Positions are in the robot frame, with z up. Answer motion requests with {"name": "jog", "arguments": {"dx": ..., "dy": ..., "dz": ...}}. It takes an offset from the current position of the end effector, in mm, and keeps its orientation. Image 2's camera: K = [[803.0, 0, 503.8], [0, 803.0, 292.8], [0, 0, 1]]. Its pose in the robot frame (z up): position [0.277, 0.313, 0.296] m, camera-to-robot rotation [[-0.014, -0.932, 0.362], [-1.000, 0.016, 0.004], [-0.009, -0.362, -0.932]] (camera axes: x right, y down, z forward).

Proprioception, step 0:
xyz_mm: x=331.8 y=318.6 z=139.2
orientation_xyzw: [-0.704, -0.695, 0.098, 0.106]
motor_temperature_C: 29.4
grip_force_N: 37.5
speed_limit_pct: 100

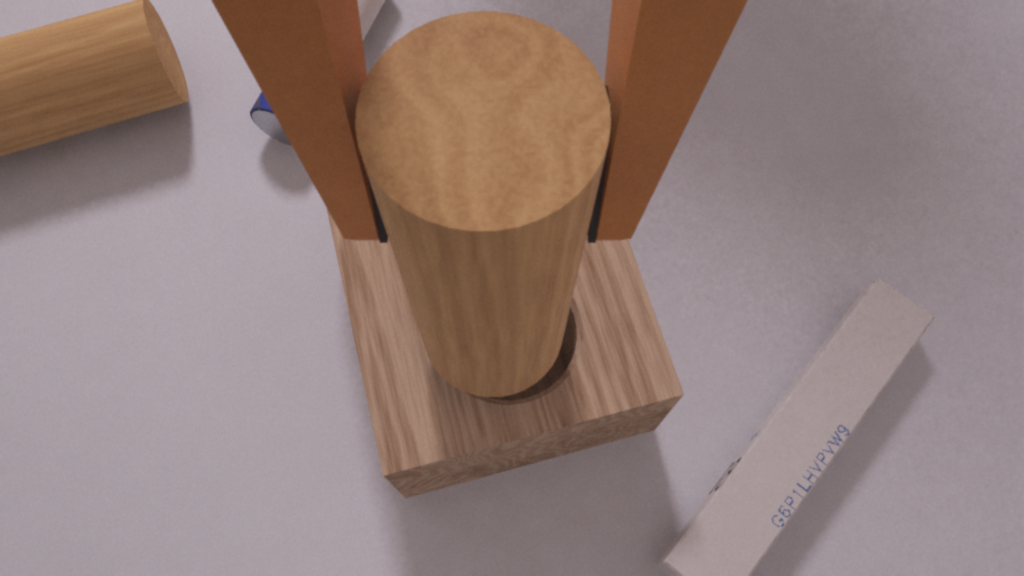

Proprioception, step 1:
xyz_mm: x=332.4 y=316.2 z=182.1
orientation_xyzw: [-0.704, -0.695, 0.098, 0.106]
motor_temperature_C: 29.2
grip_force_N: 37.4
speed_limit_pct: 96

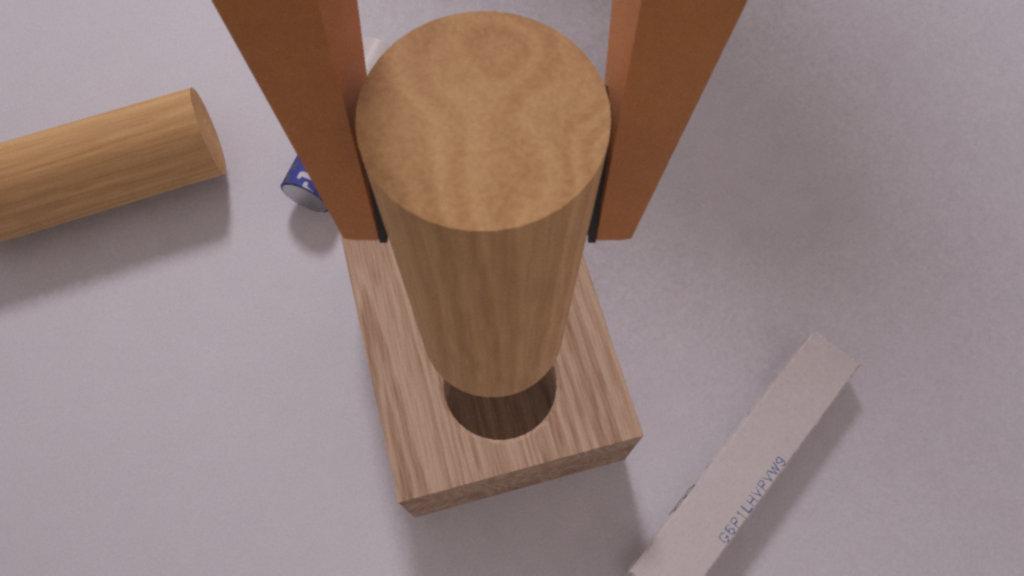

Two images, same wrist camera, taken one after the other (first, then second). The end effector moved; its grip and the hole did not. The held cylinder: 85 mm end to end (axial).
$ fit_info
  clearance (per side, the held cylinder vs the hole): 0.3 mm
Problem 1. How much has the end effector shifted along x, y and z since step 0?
x=0.6 y=-2.4 z=42.9

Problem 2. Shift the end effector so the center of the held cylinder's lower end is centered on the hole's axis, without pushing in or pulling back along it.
{"name": "jog", "arguments": {"dx": 0.8, "dy": -0.9, "dz": 0.0}}
